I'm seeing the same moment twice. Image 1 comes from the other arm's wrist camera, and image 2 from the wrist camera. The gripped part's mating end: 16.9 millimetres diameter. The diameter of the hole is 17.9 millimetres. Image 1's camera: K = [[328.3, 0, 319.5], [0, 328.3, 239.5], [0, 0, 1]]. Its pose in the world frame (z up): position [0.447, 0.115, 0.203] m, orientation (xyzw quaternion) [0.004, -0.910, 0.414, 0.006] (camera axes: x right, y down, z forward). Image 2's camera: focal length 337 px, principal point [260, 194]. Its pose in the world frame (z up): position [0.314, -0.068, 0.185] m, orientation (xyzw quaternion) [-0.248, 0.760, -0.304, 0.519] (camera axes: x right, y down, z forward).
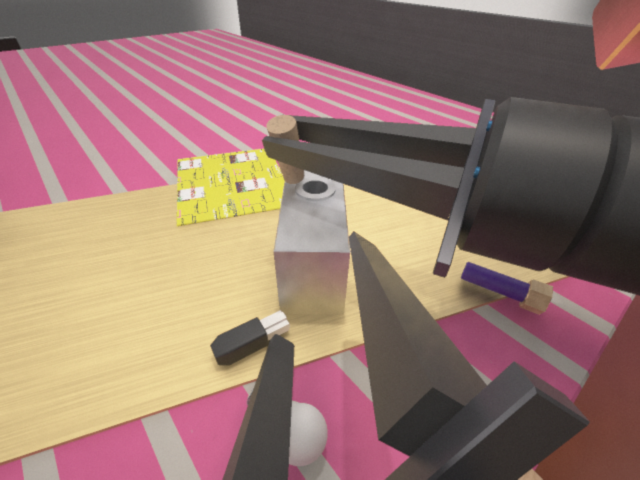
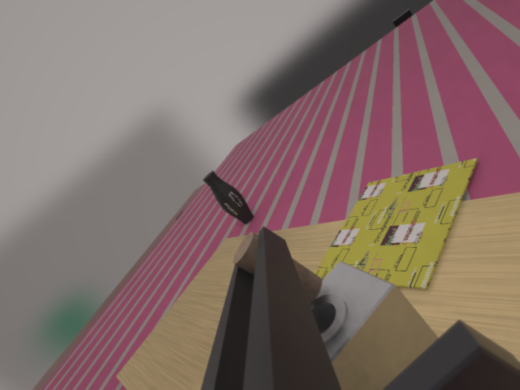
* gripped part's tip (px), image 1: [294, 176]
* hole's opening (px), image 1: [315, 187]
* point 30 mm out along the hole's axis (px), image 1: [315, 146]
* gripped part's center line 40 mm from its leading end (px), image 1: [282, 128]
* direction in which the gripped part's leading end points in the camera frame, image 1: [0.12, 0.57, 0.81]
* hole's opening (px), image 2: [319, 318]
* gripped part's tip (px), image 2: [312, 289]
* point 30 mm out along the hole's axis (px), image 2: [280, 276]
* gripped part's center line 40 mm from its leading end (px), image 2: [248, 250]
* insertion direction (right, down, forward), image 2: [0.64, 0.72, 0.28]
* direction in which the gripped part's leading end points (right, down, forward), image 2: [0.82, 0.53, 0.19]
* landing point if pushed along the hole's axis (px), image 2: [316, 293]
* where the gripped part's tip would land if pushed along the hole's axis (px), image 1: [294, 180]
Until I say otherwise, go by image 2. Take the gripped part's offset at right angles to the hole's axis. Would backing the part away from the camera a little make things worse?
Yes
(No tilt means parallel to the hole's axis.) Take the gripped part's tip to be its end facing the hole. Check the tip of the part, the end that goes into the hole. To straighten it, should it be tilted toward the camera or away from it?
Away from it
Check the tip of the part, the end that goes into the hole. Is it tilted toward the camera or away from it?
Toward the camera
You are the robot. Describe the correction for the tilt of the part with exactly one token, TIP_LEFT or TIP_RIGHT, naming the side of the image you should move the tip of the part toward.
TIP_LEFT
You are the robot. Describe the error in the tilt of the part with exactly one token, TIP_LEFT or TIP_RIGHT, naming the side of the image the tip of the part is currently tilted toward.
TIP_RIGHT
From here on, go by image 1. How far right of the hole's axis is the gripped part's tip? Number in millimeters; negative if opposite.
-14.6
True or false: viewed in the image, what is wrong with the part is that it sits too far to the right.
False
